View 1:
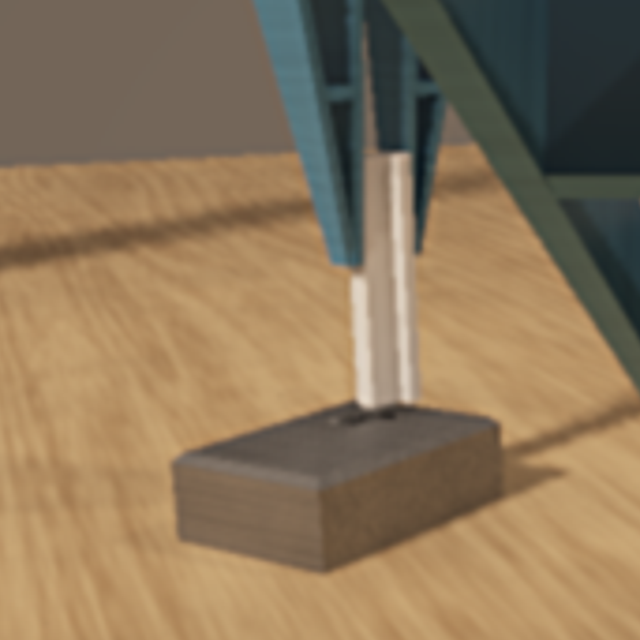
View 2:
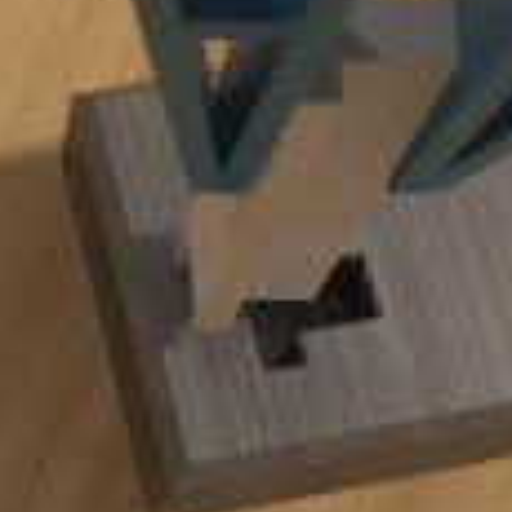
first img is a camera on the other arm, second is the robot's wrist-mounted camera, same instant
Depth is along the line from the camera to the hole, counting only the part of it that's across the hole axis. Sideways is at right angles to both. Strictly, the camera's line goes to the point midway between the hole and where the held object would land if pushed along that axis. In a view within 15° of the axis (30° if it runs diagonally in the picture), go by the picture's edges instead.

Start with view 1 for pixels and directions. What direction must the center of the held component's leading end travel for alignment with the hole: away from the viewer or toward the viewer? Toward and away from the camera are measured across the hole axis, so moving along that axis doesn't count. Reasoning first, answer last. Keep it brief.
View 1: bottom at (385, 401), hole at (361, 417)
View 2: bottom at (251, 273), hole at (308, 296)
Let g be the gap along the axis, d the offset away from view 1's camera, and s the offset to the right in view 1
s ≈ 4.4 mm
In view 1 it looks 2.8 mm out along the axis: 0.97 g + 0.25 d = 2.8
In view 2 it looks -0.7 mm out along the axis: 0.35 g - 0.93 d + 0.06 s = -0.7
Solving: g = 2.4 mm, d = 1.9 mm
Final answer: Toward

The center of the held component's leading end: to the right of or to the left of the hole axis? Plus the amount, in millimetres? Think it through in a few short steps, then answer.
Bottom at (385, 401), hole at (361, 417)
Gap along the axis ≈ 2.4 mm
Pushed straight in, it lands at (386, 413)
Its miss has a component of 24.8 px to the right
Scale that way ≈ 5.65 px/mm
Offset = 24.8 / 5.65 = 4.4 mm
Final answer: Right, 4.4 mm

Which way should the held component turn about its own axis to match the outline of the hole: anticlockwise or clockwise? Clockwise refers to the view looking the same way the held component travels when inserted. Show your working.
Across its bottom, its midline runs from (365, 405) to (405, 396)
Matched to the hole, that would run from (369, 406) to (402, 395)
So it's rolled about 11° clockwise
Final answer: Anticlockwise

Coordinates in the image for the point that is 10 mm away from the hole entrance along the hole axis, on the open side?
(358, 363)

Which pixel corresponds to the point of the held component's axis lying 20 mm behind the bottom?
(379, 291)

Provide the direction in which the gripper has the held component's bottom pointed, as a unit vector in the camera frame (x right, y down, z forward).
[0.01, 0.97, 0.25]

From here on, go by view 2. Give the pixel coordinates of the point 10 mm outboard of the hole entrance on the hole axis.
(334, 255)

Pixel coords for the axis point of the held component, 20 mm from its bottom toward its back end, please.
(298, 180)

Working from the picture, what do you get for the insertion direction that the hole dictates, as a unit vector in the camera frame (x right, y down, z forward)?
[0.00, 0.39, 0.92]

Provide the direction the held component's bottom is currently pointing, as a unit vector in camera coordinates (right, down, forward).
[0.00, 0.39, 0.92]

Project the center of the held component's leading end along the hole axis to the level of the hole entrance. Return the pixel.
(246, 283)
